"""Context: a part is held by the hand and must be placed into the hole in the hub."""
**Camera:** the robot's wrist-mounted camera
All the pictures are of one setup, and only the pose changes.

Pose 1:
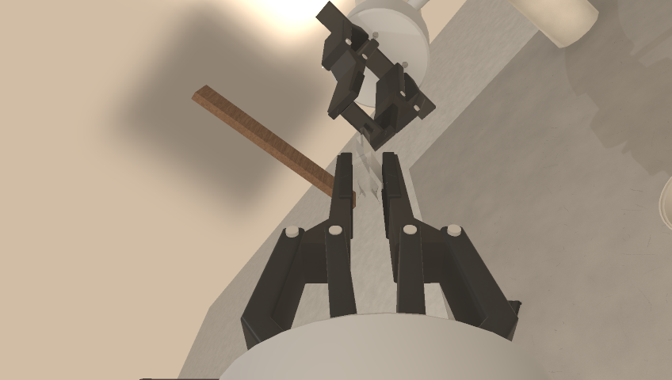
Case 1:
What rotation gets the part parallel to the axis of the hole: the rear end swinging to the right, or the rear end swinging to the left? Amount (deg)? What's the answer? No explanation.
6.5 degrees right
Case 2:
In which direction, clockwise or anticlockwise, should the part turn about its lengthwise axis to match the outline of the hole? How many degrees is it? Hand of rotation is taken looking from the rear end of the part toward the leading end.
13.1 degrees anticlockwise
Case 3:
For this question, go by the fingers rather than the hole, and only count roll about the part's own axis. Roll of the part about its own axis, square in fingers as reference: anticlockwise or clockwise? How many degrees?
31.7 degrees anticlockwise
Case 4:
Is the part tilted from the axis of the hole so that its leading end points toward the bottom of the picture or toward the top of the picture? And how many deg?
19.0 degrees up

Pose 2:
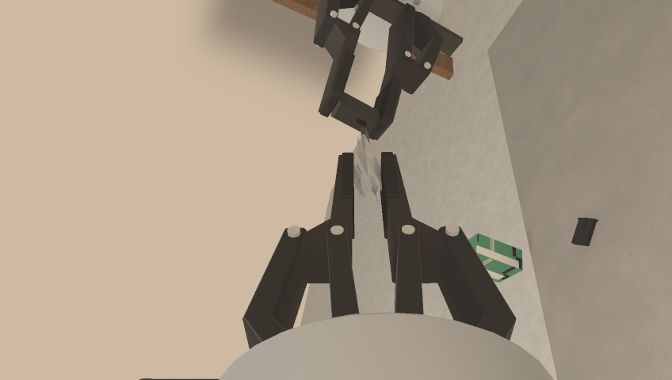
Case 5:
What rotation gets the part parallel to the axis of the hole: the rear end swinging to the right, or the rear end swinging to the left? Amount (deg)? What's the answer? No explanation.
2.4 degrees left
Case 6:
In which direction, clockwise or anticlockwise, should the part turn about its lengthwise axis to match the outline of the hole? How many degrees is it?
37.1 degrees anticlockwise
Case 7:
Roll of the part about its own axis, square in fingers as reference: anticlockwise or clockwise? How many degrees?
23.2 degrees anticlockwise
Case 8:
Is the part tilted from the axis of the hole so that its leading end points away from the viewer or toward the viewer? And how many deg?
2.5 degrees toward
